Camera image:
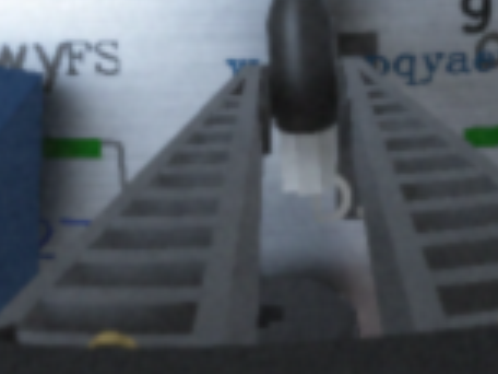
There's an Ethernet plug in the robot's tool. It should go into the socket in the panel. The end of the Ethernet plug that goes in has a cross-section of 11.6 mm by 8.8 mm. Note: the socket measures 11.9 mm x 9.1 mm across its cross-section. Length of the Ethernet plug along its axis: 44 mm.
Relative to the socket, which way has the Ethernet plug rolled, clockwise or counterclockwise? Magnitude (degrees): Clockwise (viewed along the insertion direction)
Unclear from this view: somewhere between 23° clockwise and 5° counterclockwise. I'd look again from closer, or from another side.
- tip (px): (309, 184)
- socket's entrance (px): (258, 313)
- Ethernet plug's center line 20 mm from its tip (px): (304, 101)
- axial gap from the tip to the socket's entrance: 32.6 mm
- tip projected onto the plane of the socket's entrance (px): (314, 301)
